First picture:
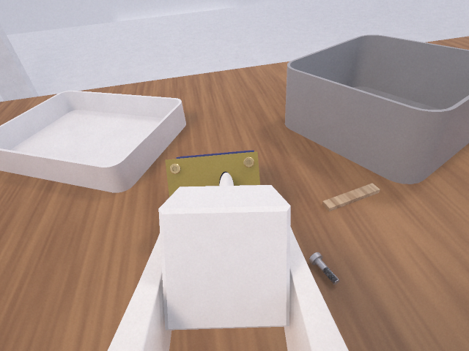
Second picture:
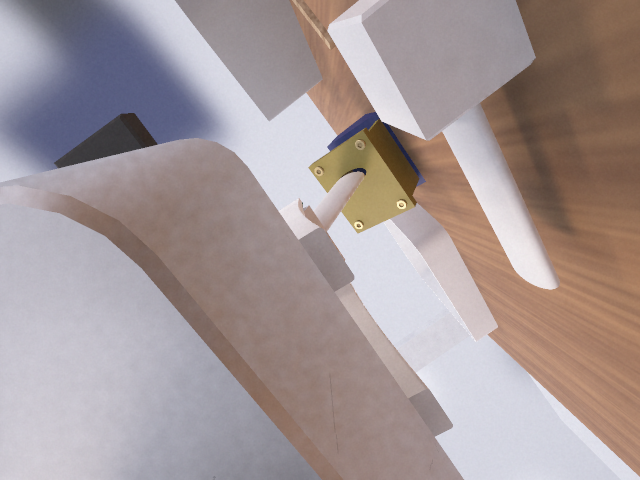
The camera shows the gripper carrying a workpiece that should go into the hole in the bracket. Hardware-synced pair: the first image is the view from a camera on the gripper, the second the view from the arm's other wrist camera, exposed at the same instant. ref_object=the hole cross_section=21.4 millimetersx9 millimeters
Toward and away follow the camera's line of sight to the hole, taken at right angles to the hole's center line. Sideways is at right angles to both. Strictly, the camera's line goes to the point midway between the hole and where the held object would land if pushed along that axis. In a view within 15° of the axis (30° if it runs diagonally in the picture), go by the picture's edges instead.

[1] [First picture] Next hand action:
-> Twist the workpiece 4° anticlockwise, as seen from its rear end. Then slide it straight in.
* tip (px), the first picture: [226, 190]
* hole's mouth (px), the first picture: [226, 189]
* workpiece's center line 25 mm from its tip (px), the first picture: [226, 200]
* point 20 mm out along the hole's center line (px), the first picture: [225, 195]
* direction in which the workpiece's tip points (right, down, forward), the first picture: [-0.02, -0.13, 0.99]
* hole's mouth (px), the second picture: [351, 178]
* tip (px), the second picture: [349, 181]
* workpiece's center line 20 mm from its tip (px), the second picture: [338, 195]
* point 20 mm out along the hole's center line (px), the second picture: [340, 193]
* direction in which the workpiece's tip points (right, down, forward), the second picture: [0.36, -0.52, 0.77]
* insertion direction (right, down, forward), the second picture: [0.37, -0.55, 0.75]
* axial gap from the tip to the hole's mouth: 4.1 mm
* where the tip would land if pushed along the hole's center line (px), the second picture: [351, 178]
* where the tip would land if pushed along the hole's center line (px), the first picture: [226, 189]
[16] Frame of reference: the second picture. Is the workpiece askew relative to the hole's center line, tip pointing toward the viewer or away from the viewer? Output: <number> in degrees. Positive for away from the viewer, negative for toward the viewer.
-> +2
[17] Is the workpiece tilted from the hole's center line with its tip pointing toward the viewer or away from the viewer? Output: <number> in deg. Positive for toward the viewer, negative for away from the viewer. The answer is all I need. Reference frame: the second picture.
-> -2
